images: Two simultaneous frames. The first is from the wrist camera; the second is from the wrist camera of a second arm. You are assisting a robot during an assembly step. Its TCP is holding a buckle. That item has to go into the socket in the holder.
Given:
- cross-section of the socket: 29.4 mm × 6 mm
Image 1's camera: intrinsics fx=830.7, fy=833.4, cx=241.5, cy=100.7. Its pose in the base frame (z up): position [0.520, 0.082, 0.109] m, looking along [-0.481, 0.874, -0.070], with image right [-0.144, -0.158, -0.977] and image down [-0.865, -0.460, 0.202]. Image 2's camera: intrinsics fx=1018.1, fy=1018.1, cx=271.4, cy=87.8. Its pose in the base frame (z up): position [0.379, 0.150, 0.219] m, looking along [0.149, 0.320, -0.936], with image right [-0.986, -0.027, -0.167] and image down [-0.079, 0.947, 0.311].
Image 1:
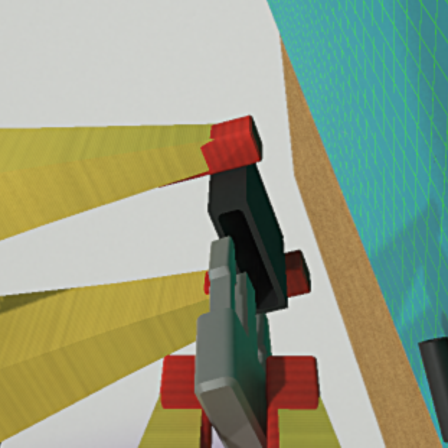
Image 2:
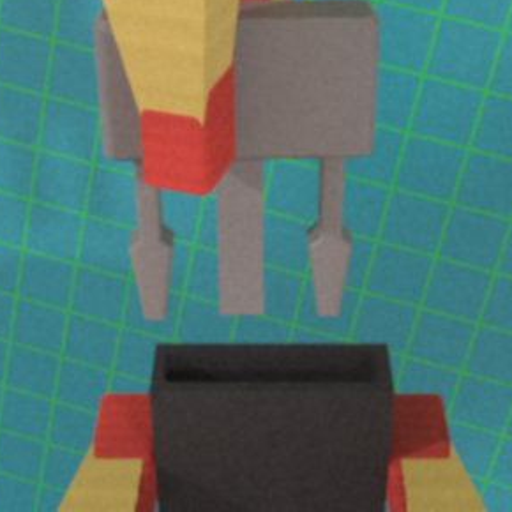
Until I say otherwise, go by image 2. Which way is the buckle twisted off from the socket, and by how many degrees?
Counterclockwise, 2°
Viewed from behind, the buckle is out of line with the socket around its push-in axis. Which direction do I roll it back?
Clockwise
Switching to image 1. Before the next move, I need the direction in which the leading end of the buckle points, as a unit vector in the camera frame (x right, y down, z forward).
[-0.02, -0.48, 0.88]
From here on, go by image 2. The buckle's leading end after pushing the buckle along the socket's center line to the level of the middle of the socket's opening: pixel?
(243, 370)
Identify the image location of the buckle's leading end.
(241, 306)
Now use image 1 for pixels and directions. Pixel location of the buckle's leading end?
(240, 282)
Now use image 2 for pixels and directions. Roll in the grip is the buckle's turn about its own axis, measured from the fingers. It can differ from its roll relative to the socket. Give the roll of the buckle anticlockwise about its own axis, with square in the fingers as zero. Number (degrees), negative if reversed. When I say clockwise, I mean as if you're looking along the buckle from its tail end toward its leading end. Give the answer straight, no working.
20
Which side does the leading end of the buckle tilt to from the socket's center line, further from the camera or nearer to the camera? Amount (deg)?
Nearer, 1 degree
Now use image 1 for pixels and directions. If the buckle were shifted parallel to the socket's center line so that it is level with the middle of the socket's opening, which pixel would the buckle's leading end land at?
(240, 249)
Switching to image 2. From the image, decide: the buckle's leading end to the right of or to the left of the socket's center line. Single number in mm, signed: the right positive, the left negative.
-4
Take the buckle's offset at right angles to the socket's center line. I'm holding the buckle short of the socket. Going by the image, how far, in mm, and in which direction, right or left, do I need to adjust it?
4 mm, right
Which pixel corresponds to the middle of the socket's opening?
(271, 366)
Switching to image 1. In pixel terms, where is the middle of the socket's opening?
(249, 261)
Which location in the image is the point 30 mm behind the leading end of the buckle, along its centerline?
(243, 393)
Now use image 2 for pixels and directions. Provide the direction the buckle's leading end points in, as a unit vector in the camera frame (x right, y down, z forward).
[0.00, 0.90, 0.45]
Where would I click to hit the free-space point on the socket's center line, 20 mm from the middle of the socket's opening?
(271, 247)
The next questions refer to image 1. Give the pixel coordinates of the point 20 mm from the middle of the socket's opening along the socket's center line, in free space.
(249, 324)
